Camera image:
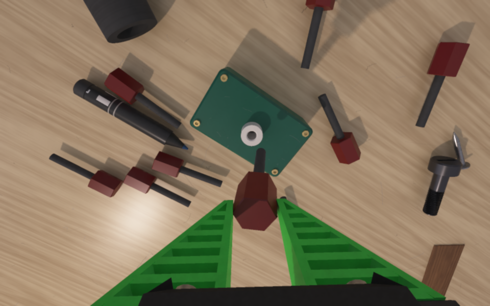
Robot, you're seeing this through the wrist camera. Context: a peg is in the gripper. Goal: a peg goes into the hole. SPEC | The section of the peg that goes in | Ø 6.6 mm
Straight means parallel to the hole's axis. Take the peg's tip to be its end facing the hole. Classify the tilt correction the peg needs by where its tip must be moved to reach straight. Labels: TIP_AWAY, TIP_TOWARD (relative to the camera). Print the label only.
TIP_AWAY
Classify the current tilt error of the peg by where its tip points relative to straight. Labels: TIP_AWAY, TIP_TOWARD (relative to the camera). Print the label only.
TIP_TOWARD
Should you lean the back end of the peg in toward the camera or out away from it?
toward
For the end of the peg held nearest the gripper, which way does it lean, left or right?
left
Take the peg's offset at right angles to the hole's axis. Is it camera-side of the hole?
No.
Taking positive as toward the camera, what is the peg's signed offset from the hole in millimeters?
-7.6 mm
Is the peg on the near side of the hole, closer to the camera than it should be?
No
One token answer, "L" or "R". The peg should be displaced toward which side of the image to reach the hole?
L
